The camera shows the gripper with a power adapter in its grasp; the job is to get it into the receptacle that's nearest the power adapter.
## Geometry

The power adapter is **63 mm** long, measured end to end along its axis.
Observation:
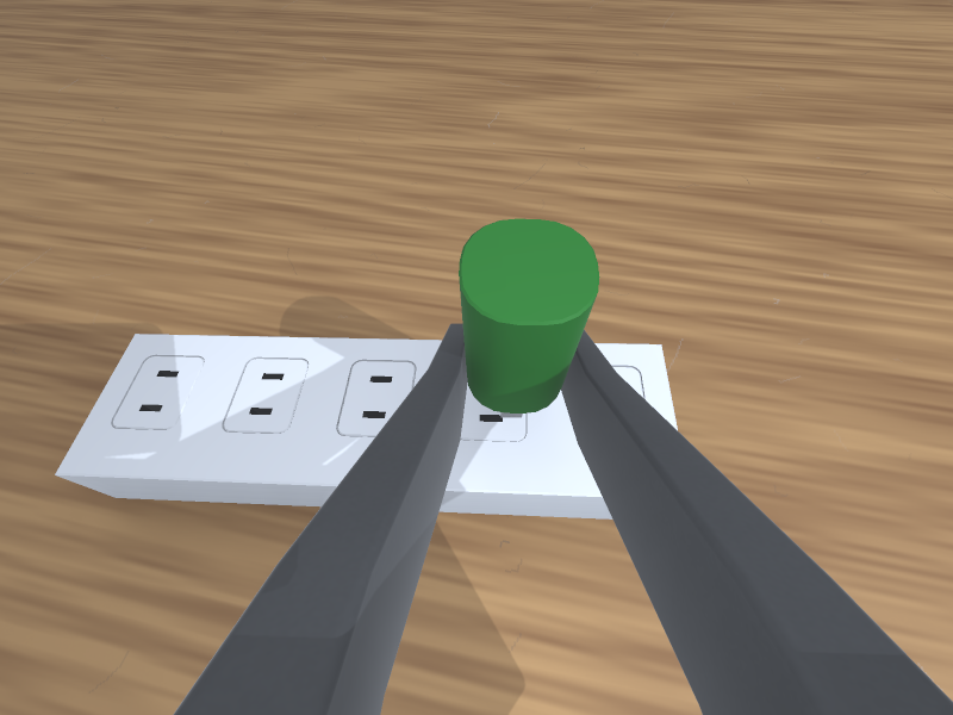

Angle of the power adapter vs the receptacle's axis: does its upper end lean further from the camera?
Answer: No
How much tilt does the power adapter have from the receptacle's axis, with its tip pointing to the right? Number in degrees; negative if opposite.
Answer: -2
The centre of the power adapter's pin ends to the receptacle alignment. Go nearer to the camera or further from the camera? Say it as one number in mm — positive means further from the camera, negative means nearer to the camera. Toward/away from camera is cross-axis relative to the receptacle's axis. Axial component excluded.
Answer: 0
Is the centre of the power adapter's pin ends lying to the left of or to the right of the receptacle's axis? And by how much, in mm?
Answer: 6 mm right
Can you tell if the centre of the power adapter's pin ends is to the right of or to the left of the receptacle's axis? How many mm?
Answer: 6 mm right
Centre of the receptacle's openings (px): (491, 399)
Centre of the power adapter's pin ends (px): (511, 396)
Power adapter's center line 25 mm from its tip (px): (516, 359)
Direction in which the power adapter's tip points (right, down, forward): [0.00, 0.46, 0.89]
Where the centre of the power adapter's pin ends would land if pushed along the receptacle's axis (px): (511, 400)
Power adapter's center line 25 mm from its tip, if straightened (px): (512, 352)
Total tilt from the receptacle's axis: 6°
